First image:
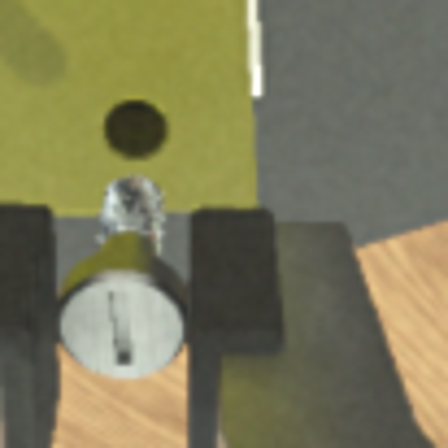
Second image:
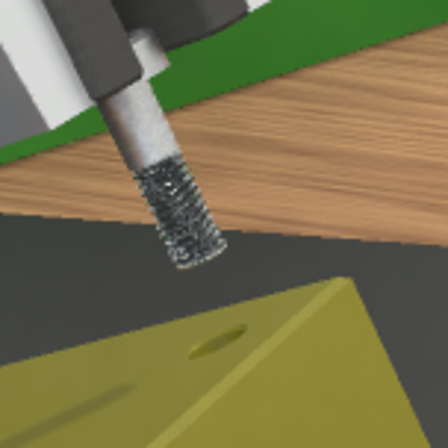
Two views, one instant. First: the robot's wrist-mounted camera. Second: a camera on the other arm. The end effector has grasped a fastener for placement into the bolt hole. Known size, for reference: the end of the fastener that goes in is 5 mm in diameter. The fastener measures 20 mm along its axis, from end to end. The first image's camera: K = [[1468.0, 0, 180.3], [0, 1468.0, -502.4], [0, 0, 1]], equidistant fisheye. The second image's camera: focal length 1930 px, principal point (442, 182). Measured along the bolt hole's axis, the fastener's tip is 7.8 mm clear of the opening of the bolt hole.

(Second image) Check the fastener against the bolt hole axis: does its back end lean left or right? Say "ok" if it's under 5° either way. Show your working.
Tip at (202, 257)
10 mm back along its center line: (152, 155)
If it were straight, that would be at (152, 155)
The difference has a component of 0.0 px left
At about 11.64 px/mm, that's 0.0 / 11.64 = 0.0 mm
Its back end leans asin(0.0 / 10) = 0° that way
Answer: ok
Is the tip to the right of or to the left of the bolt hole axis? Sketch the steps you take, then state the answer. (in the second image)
Tip at (202, 257), bolt hole at (215, 341)
Gap along the axis ≈ 7.8 mm
Pushed straight in, it lands at (239, 335)
Its miss has a component of 24.2 px right
Scale that way ≈ 11.35 px/mm
Offset = 24.2 / 11.35 = 2.1 mm
Answer: right
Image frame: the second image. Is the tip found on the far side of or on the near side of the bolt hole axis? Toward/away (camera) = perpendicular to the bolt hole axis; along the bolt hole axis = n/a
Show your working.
The second image: tip at (202, 257), bolt hole at (215, 341)
The first image: tip at (134, 199), bolt hole at (135, 129)
Let g be the gap along the axis, d the offset away from the second image's camera, and s the offset to the right in the second image
s ≈ 2.1 mm
In the second image it looks 7.1 mm out along the axis: 0.97 g + 0.23 d = 7.1
In the first image it looks 5.9 mm out along the axis: 0.43 g - 0.7 d + 0.57 s = 5.9
Solving: g = 7.8 mm, d = -1.9 mm
Answer: near side
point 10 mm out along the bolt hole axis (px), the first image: (129, 181)
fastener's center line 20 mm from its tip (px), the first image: (121, 327)
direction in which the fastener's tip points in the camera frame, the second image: [0.40, 0.89, 0.21]
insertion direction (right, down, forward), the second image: [0.40, 0.89, 0.21]
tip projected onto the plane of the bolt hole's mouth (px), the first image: (137, 158)
